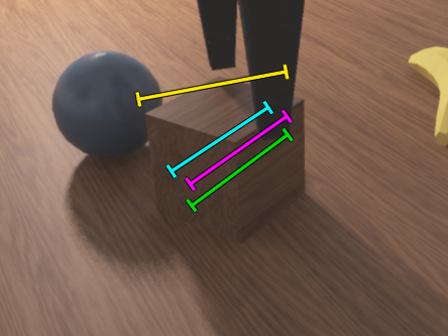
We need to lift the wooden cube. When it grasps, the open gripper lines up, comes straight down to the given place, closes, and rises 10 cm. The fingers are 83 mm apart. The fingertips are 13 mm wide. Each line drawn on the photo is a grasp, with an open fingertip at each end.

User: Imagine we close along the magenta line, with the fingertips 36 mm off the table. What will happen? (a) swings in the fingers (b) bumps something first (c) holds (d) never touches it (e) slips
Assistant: c
